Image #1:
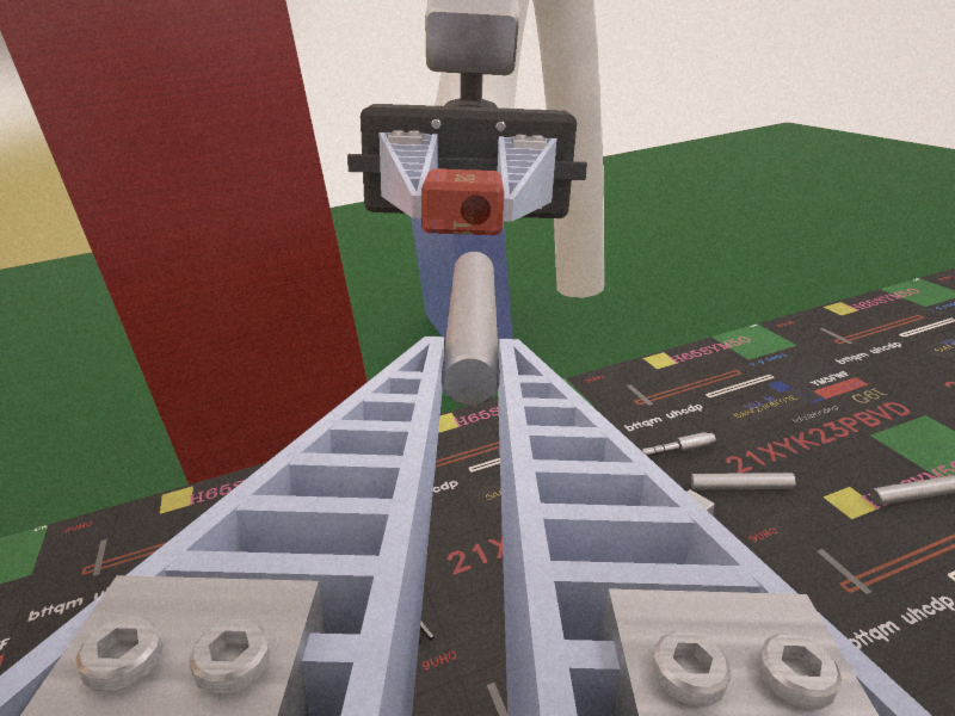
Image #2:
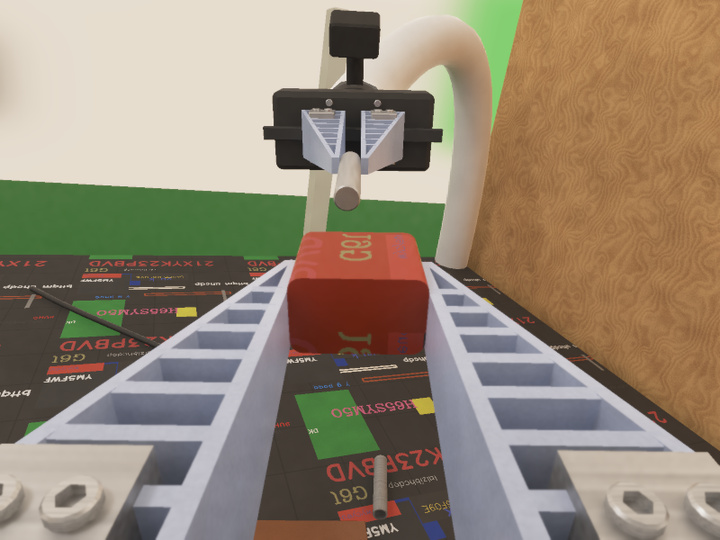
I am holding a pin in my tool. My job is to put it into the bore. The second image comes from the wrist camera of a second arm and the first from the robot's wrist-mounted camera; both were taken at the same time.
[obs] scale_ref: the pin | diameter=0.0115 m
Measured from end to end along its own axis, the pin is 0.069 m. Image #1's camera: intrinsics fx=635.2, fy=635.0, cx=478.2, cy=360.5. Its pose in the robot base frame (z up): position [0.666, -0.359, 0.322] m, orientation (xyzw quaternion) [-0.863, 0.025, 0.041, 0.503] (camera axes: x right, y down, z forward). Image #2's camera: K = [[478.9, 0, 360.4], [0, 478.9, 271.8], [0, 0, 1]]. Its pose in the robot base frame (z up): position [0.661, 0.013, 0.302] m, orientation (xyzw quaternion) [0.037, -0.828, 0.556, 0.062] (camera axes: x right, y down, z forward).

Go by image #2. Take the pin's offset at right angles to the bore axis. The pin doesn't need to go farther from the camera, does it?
No, it doesn't.

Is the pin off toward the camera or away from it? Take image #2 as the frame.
away

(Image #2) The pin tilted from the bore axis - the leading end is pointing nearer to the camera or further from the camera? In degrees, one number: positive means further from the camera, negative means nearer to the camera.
0
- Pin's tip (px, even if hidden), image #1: [473, 270]
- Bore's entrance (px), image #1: [475, 210]
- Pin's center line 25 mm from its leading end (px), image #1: [473, 300]
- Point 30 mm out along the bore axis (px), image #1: [475, 230]
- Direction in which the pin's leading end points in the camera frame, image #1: [0.00, -0.44, 0.90]
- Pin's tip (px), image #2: [346, 198]
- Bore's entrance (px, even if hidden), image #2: [340, 260]
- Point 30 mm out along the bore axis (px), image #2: [344, 225]
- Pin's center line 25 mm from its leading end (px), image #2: [348, 182]
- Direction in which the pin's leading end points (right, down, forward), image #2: [0.00, 0.43, -0.90]
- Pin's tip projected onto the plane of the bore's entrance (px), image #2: [340, 266]
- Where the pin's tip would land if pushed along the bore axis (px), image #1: [475, 215]
